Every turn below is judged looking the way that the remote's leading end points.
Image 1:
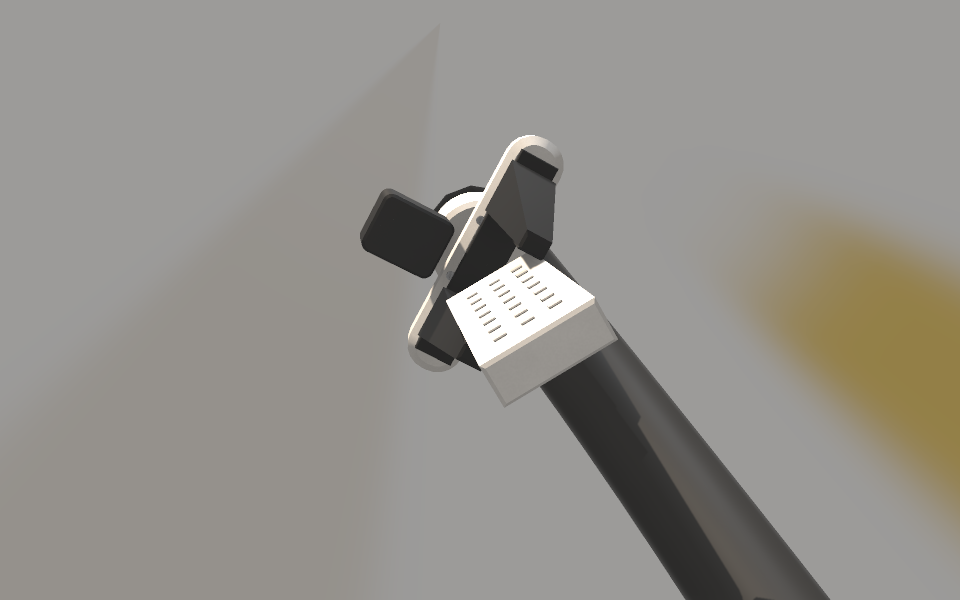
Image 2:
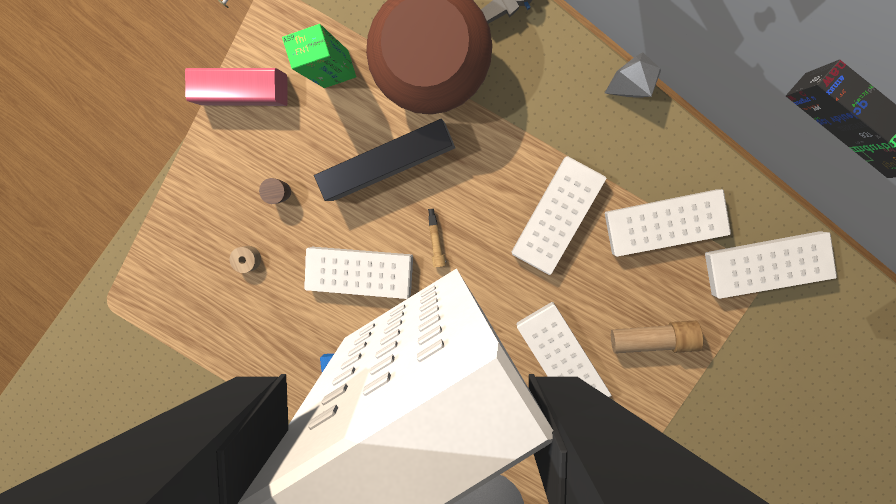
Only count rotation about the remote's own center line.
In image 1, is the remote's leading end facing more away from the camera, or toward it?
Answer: toward
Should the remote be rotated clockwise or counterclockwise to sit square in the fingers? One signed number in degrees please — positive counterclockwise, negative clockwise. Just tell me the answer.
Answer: -32
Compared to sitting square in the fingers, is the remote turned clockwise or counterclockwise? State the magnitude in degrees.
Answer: 32 degrees counterclockwise
